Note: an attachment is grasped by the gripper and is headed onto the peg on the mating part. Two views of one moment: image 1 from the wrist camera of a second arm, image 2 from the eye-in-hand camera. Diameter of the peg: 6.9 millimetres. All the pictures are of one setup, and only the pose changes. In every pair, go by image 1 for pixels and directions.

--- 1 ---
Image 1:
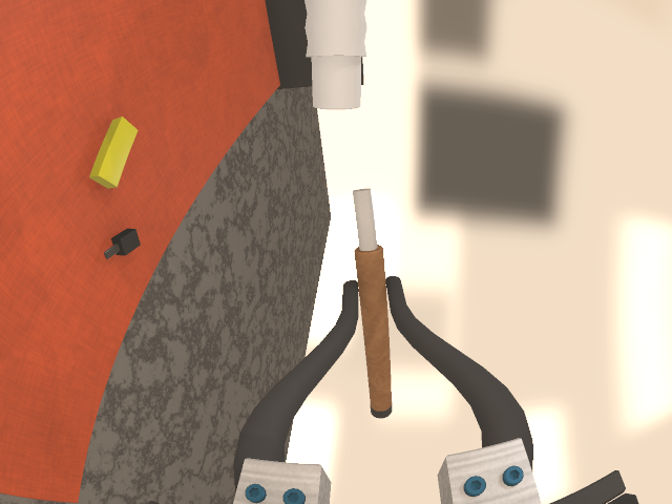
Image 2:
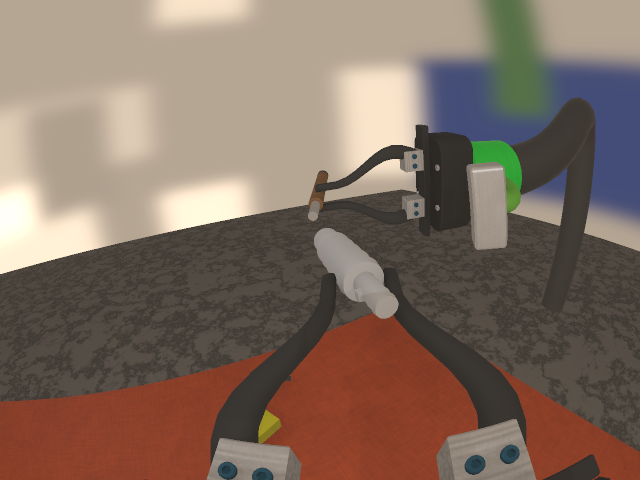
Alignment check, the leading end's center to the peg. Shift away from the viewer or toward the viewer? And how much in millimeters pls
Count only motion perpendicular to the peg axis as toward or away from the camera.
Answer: away, 10.2 mm
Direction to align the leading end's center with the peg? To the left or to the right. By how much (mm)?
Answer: right, 4.6 mm
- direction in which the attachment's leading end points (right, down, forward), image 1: [0.01, 0.81, 0.59]

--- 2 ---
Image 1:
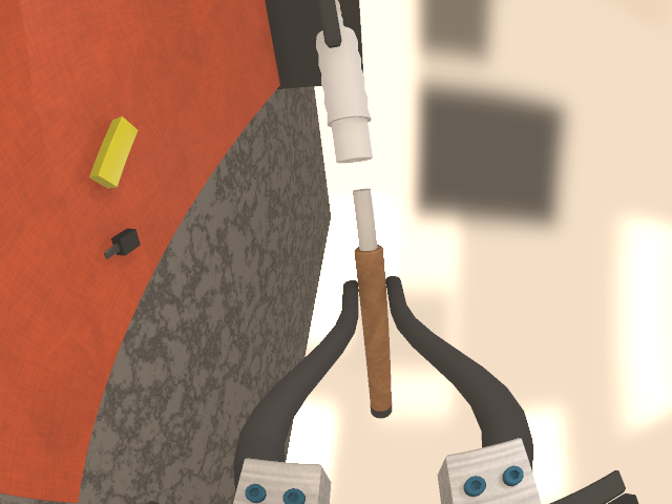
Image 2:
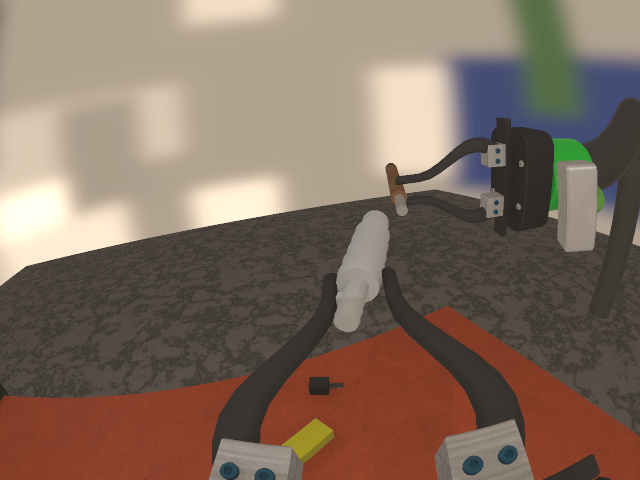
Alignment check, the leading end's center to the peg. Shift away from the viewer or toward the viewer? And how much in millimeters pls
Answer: toward, 16.7 mm
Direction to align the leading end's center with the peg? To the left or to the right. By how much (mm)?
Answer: right, 1.3 mm
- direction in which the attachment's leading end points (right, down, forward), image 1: [0.13, 0.98, 0.18]

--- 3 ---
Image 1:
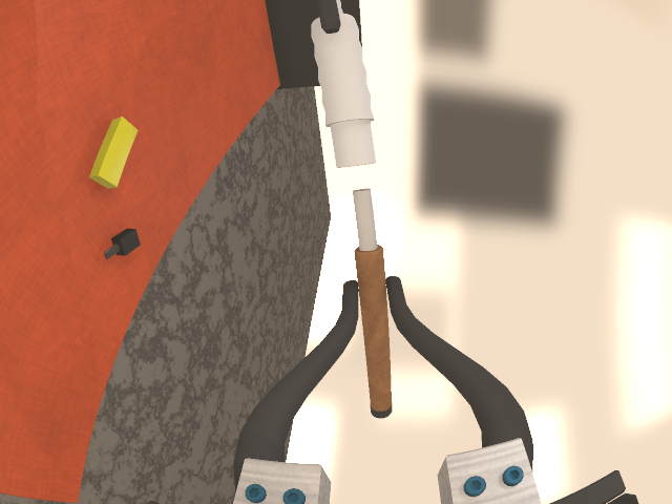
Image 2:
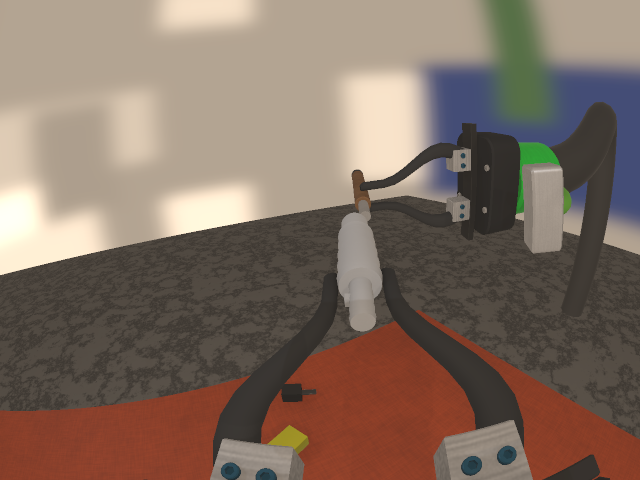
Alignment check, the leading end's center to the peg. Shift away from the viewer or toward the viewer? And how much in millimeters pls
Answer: toward, 7.1 mm
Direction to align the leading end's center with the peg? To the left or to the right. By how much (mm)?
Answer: right, 0.9 mm
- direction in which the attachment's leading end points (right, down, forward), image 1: [0.15, 0.94, 0.30]

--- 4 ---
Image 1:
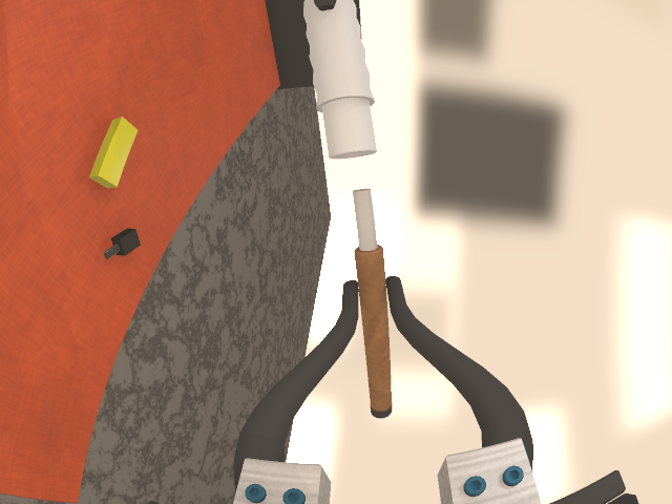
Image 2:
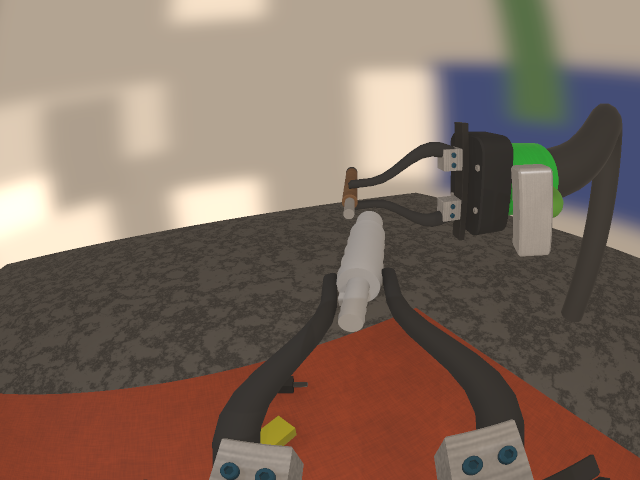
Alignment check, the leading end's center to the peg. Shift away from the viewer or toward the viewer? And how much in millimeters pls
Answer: away, 12.5 mm
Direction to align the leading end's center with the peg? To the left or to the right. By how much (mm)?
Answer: right, 1.5 mm
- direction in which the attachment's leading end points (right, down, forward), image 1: [0.13, 0.97, 0.18]

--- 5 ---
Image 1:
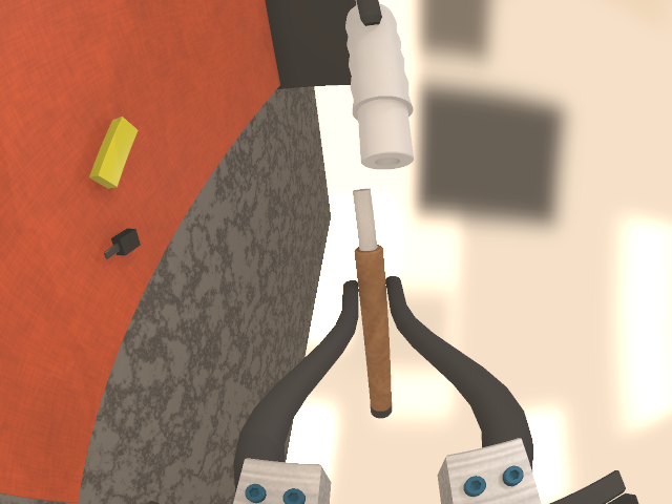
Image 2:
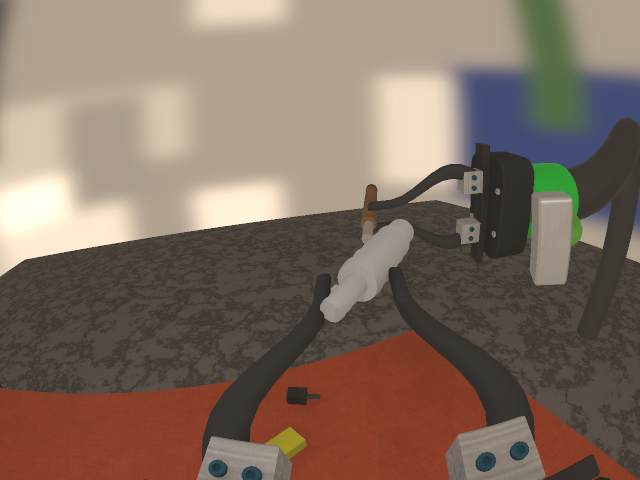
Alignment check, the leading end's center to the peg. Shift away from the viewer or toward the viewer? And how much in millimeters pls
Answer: away, 20.6 mm
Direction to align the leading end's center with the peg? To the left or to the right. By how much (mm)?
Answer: left, 9.3 mm
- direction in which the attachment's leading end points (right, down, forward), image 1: [0.03, 1.00, -0.05]

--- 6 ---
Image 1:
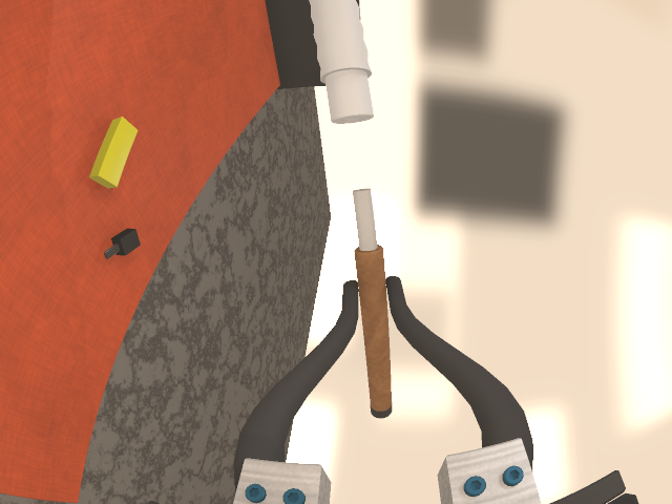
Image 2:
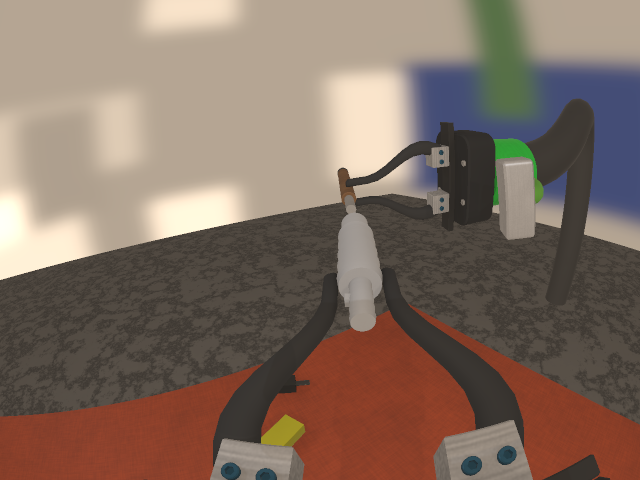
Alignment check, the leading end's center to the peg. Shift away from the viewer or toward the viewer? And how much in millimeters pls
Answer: 0.0 mm
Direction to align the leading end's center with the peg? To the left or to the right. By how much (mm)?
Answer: 0.0 mm
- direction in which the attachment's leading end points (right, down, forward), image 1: [0.13, 0.96, 0.25]
